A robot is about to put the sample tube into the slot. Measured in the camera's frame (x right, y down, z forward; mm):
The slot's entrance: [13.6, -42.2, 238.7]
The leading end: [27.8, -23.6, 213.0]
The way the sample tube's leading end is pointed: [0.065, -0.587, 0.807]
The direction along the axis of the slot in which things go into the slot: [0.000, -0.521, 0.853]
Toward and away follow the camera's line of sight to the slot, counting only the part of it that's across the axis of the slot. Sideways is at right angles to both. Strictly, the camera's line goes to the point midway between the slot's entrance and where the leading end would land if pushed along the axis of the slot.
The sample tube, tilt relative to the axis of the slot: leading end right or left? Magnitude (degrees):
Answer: Right, 5°
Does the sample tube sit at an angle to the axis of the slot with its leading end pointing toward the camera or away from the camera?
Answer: Toward
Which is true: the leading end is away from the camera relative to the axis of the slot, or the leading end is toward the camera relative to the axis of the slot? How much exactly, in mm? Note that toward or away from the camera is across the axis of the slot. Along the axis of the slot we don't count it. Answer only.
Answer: Away, 5.6 mm
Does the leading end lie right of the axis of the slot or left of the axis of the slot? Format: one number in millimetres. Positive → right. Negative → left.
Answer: 13.2
